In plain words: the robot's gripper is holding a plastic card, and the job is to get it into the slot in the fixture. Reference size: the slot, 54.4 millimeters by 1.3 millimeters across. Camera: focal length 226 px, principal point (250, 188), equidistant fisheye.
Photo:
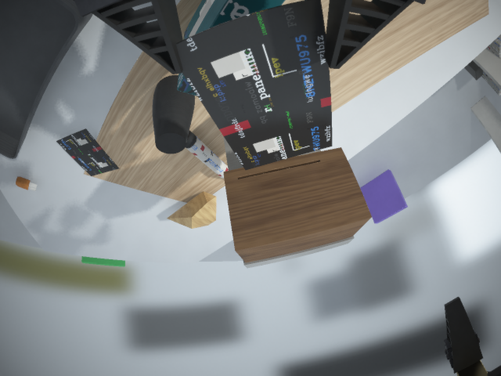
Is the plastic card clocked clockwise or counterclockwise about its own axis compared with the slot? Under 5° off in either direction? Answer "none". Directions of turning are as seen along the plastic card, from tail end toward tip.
none

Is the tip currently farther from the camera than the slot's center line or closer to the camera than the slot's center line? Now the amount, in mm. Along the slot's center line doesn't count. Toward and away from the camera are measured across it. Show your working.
Tip at (288, 157), slot at (279, 169)
Gap along the axis ≈ 11.6 mm
Pushed straight in, it lands at (288, 168)
Its miss has a component of 0.9 px farther from the camera
Scale that way ≈ 1.33 px/mm
Offset = 0.9 / 1.33 = 0.7 mm
Answer: 0.7 mm farther

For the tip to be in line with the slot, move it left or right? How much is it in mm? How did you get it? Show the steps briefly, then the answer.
Tip at (288, 157), slot at (279, 169)
Gap along the axis ≈ 11.6 mm
Pushed straight in, it lands at (288, 168)
Its miss has a component of 8.8 px right
Scale that way ≈ 1.57 px/mm
Offset = 8.8 / 1.57 = 5.6 mm
Answer: 5.6 mm left

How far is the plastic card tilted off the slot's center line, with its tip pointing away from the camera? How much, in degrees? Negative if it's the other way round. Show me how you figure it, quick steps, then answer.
If it were straight, the plastic card would be seen about 36° from end-on
It's seen about 34° from end-on
Its tail end leans 36 - 34 = 2° closer to the camera, so its tip points farther from the camera
Answer: 2

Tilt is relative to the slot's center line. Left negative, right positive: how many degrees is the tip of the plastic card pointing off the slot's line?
10°

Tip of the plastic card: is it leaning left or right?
Right.

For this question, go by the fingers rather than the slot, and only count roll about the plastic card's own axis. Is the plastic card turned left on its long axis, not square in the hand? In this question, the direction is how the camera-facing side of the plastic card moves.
No

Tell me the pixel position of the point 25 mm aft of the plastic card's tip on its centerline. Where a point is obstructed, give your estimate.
(280, 130)

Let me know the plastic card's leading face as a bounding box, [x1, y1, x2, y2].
[247, 145, 330, 169]

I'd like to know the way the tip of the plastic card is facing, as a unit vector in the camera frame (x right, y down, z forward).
[0.30, 0.43, 0.85]

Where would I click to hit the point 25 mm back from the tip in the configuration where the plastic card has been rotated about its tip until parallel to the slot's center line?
(289, 128)

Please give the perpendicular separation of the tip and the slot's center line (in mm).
5.6
